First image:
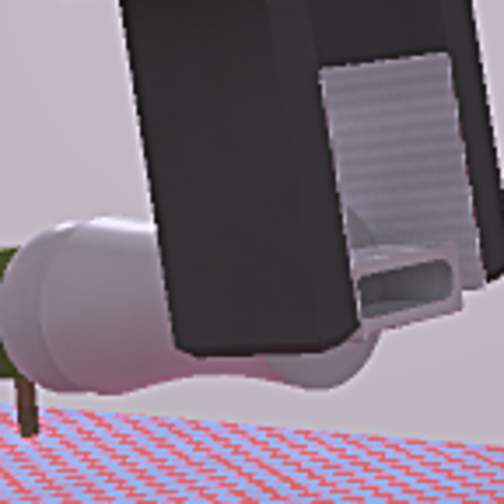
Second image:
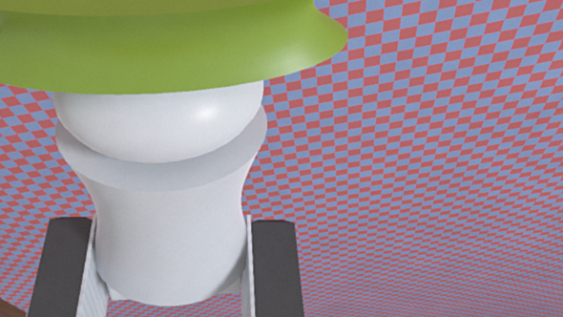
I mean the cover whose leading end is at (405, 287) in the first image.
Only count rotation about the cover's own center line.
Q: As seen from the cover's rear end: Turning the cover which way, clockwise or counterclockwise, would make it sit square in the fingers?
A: Clockwise
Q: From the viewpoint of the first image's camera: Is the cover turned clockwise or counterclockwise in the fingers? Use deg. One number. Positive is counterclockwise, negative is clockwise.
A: -5
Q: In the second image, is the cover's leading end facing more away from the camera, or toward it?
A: Away
